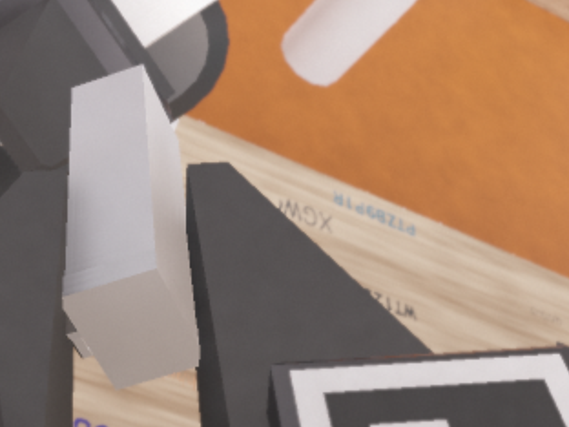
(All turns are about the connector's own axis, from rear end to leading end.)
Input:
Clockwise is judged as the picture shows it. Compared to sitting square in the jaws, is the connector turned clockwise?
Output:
No

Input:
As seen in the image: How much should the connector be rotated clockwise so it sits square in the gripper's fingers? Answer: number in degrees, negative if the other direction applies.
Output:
20
